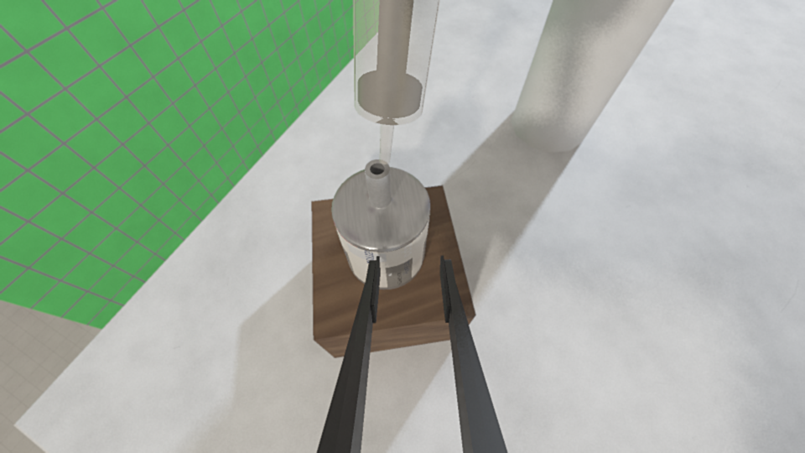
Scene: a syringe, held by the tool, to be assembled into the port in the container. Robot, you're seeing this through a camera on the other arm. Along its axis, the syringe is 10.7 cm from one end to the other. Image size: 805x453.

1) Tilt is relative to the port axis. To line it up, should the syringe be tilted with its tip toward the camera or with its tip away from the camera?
Tilt it 12° with its tip away from the camera.
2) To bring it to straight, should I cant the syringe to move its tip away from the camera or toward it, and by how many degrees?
Tip away from the camera, 12°
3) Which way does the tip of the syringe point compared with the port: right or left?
Left
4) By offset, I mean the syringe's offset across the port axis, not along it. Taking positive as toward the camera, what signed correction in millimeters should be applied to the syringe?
+1.1 mm
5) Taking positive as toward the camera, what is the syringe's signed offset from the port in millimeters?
-1.1 mm
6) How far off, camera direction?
1.1 mm too far from the camera.
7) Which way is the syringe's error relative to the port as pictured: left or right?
Right
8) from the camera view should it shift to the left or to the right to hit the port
to the left
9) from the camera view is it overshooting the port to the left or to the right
to the right
